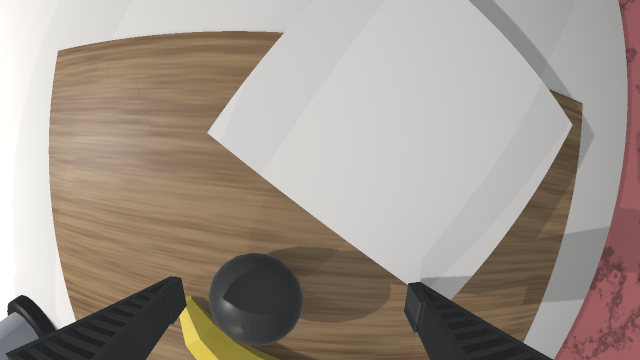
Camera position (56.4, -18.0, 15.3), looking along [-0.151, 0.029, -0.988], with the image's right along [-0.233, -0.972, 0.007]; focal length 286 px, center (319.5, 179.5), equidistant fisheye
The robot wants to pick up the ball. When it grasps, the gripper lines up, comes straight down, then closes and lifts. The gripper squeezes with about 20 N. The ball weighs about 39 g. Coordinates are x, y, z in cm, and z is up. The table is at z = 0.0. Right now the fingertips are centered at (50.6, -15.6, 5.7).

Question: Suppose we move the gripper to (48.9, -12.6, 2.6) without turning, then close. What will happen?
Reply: It's held firmly, and lifts cleanly.

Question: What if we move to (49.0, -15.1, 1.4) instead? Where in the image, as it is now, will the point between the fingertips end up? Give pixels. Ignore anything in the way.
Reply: (297, 283)

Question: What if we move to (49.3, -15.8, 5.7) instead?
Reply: (305, 323)

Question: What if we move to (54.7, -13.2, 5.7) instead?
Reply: (201, 213)
